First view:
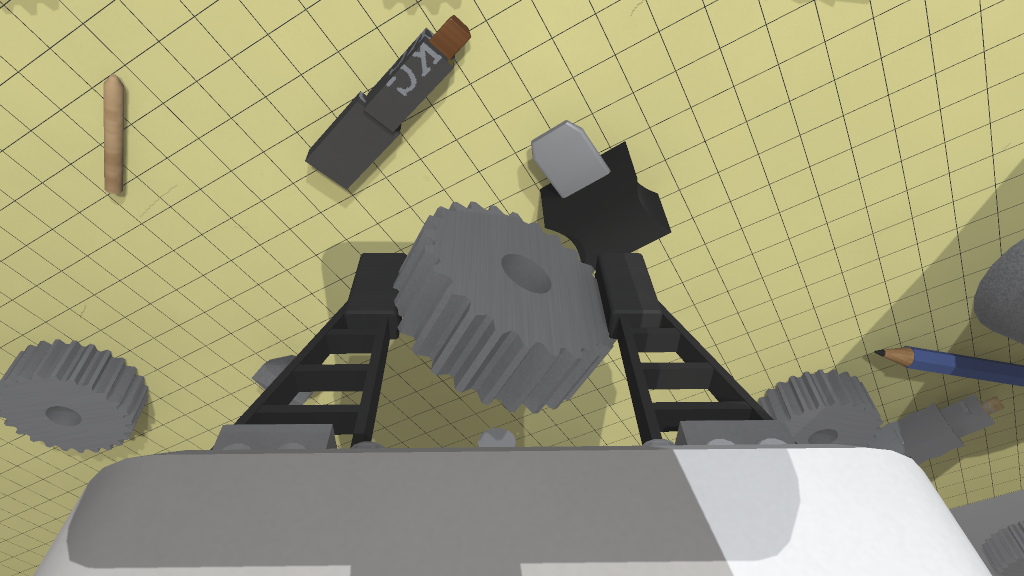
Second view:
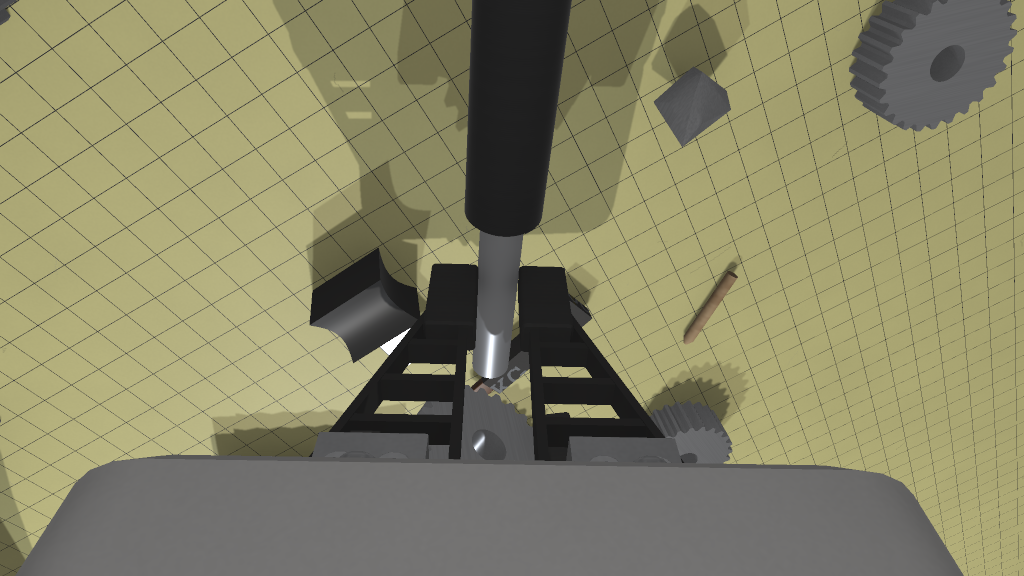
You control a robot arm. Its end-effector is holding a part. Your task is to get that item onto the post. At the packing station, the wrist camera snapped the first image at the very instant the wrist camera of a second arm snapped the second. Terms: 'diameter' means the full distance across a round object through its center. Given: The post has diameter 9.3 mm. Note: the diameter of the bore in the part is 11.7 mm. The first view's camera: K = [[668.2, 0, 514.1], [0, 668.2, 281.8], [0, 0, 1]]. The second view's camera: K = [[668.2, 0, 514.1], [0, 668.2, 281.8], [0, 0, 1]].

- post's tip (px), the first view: [496, 441]
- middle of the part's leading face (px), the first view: [489, 327]
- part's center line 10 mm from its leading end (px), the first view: [511, 295]
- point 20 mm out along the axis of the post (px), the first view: [496, 380]
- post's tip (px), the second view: [490, 364]
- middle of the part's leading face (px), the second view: [489, 445]
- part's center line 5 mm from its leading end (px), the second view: [480, 455]
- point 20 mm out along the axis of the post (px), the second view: [486, 409]
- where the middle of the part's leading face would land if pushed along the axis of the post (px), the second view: [497, 367]
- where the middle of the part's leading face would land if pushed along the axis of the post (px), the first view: [490, 445]

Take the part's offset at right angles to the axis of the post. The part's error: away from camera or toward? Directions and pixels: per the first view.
Toward the camera.

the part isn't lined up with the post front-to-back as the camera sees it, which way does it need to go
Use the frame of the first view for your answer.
back, away from the camera

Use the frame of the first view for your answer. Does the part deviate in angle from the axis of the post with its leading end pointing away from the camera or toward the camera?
away

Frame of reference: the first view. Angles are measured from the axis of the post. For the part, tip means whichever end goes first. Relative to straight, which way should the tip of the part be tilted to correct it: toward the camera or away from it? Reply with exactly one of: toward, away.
toward

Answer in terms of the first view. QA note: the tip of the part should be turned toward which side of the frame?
Right

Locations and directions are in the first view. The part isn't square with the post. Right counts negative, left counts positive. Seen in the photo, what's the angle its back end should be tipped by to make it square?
27.7°

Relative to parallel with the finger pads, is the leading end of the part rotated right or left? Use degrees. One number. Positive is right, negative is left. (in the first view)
-27.4
